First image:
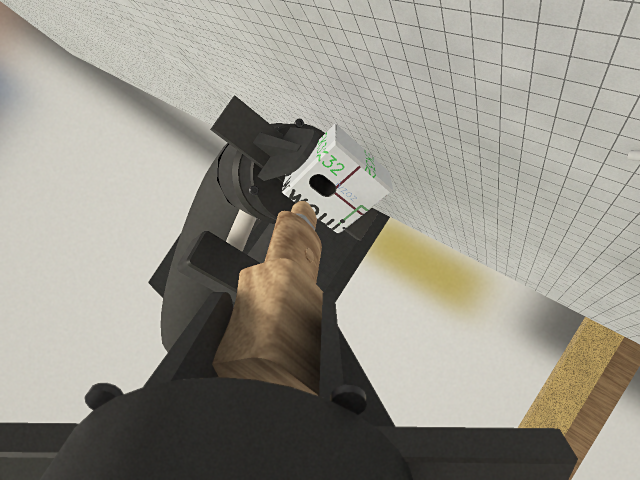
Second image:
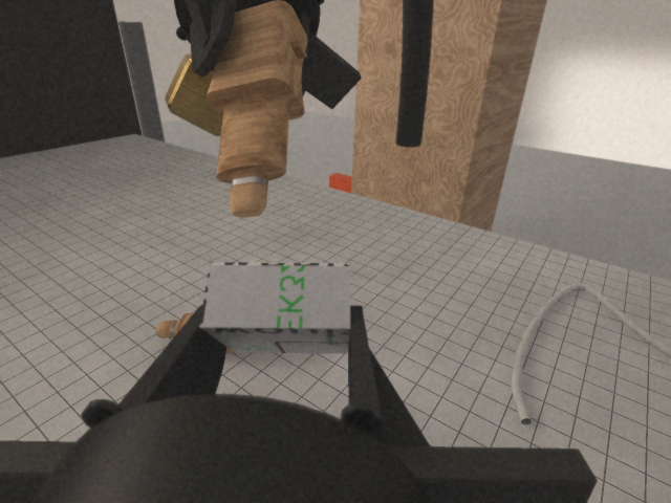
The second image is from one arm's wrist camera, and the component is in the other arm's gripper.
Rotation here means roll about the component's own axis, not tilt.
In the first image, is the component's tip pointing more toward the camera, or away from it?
Away
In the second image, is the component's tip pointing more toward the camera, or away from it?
Toward
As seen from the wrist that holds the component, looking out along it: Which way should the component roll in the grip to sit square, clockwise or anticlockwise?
Clockwise
